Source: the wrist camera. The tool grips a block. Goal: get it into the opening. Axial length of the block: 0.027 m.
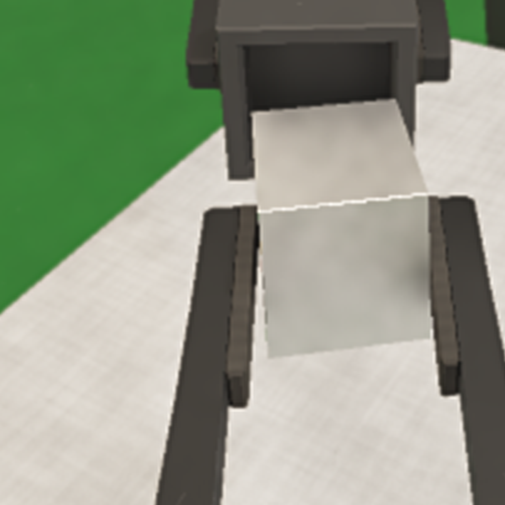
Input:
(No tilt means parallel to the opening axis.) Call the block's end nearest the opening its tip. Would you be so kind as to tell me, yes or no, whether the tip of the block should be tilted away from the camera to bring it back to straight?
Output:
No
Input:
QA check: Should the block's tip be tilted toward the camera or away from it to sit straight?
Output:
The tip should be tilted 14° toward the camera.
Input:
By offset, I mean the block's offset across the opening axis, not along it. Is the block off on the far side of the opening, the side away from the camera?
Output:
Yes
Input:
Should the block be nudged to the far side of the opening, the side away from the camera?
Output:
No
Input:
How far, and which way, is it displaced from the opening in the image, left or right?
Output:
1.2 mm right
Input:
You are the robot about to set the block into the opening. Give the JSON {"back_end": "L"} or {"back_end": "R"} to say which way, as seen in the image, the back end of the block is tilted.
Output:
{"back_end": "R"}
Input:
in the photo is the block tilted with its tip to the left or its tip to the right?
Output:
left
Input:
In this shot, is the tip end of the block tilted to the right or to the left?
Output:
It's tilted to the left.
